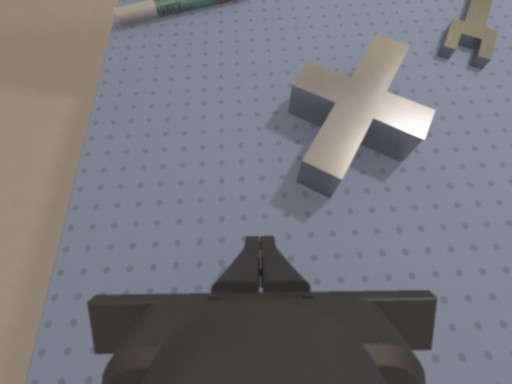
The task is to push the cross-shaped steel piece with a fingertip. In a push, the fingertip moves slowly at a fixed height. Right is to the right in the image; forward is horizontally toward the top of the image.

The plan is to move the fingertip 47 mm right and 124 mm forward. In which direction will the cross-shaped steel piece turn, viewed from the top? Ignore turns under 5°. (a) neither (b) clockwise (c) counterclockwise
b

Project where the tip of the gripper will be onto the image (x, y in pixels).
[317, 94]

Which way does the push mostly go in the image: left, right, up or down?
up
